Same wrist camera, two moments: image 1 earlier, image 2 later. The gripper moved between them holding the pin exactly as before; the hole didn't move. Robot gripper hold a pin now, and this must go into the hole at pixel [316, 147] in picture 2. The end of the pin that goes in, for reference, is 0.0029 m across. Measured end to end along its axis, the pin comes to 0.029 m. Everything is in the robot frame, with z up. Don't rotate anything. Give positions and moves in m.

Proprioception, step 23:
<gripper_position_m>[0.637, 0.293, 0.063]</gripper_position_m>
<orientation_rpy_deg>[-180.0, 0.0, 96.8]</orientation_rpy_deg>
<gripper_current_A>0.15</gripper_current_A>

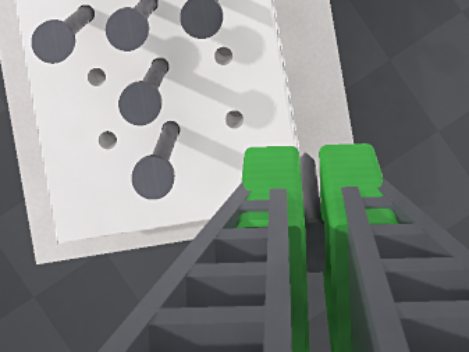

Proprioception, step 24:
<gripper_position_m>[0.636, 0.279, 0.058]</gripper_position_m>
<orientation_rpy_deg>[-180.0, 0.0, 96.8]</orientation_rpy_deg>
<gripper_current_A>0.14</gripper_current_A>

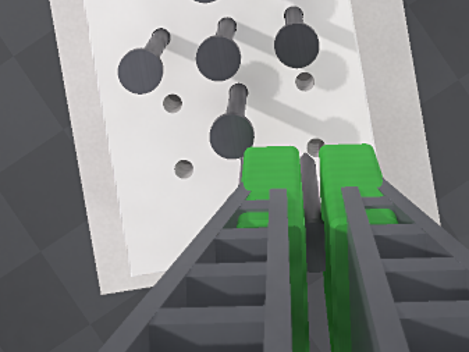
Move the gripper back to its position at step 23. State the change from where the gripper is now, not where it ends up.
[0.001, 0.014, 0.005]

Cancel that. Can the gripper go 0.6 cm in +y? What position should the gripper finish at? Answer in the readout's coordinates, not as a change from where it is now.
[0.636, 0.285, 0.058]
